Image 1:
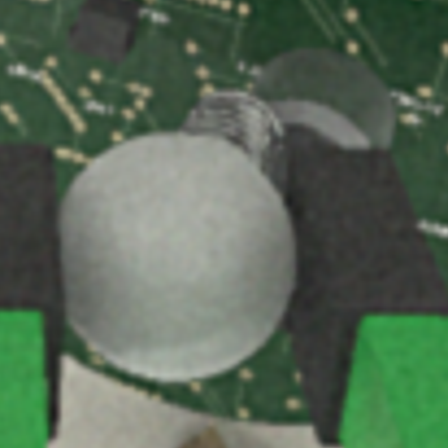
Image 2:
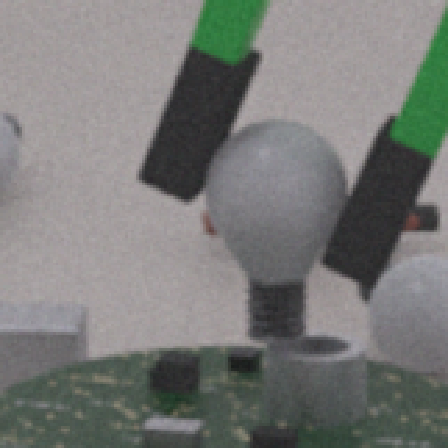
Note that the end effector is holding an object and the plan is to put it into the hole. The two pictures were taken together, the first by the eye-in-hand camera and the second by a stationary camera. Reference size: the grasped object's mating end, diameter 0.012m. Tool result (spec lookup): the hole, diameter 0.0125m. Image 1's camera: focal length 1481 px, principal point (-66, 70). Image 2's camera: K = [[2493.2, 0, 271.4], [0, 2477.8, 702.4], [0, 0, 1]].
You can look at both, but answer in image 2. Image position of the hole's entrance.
(316, 345)

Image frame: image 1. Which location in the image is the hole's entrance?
(299, 166)

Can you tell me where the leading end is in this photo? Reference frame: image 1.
(235, 129)

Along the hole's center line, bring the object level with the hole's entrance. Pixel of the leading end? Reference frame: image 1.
(236, 128)

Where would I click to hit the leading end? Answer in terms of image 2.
(276, 335)

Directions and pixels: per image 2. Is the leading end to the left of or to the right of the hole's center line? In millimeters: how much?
Left, 8 mm

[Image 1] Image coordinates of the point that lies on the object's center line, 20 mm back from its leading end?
(190, 218)

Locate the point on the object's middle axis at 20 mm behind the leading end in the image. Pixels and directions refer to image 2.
(276, 232)

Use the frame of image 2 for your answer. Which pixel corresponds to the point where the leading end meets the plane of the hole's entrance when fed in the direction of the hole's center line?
(276, 337)

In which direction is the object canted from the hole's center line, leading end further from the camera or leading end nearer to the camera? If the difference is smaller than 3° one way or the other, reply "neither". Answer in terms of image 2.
neither

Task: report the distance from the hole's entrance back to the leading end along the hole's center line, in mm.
0 mm

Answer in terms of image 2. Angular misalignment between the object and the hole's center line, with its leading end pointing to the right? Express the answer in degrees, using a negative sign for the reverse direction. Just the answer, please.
1

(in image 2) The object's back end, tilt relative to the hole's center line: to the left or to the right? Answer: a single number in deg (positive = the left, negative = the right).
1

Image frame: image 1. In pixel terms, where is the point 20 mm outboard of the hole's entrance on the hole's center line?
(262, 262)

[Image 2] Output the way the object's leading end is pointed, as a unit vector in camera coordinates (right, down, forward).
[0.00, 0.91, 0.41]

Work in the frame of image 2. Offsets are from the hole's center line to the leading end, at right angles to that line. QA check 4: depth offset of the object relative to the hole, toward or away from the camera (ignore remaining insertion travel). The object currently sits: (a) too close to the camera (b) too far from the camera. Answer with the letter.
b

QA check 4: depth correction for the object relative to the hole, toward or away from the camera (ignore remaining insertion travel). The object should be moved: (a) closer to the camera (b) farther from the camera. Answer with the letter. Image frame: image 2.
a

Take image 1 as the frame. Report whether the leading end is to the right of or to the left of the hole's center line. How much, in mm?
Left, 9 mm
